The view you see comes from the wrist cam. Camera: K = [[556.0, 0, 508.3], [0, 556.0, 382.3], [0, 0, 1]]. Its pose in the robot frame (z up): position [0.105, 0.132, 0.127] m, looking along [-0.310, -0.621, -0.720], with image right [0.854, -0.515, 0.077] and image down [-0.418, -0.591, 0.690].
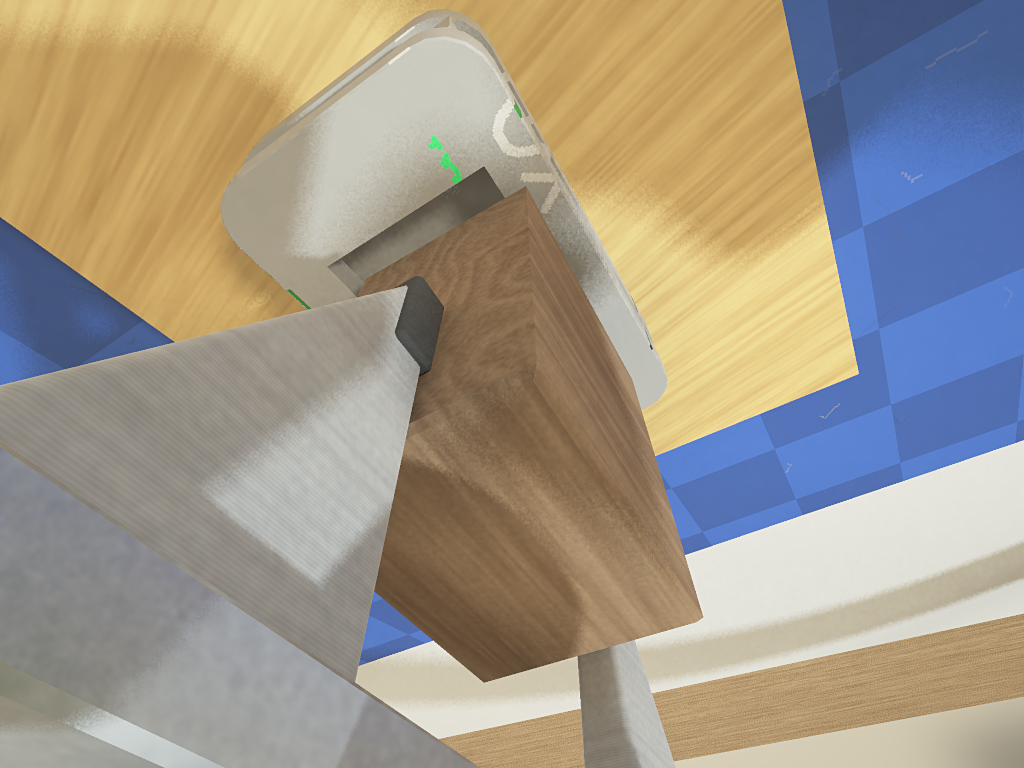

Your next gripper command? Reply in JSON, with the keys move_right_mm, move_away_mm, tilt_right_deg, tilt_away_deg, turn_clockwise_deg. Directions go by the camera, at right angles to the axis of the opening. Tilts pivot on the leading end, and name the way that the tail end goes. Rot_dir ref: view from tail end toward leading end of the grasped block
{"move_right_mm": -6.5, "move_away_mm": -2.5, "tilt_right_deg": 4, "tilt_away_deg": 8, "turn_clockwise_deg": -1}
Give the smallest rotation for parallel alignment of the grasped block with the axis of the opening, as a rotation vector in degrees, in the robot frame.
[9, 0, 0]
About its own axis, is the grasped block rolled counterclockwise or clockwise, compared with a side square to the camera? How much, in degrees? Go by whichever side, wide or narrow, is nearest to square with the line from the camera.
counterclockwise, 31°
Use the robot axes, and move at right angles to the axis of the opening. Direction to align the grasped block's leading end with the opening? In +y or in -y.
+y
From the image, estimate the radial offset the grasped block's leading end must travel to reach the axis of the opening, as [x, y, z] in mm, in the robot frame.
[-4.5, 5.3, 0.0]
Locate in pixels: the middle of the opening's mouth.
[474, 308]
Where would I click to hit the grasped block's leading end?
[507, 329]
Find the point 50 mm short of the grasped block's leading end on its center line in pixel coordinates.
[503, 513]
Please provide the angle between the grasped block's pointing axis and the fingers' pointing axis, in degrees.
0°
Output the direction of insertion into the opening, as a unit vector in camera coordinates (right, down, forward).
[-0.08, -0.69, 0.72]
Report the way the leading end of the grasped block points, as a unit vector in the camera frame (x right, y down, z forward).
[0.01, -0.58, 0.81]
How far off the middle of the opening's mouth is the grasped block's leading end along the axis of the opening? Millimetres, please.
5.1 mm
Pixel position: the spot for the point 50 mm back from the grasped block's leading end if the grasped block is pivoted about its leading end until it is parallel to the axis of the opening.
[532, 542]
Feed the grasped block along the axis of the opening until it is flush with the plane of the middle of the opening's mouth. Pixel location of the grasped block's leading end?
[505, 315]
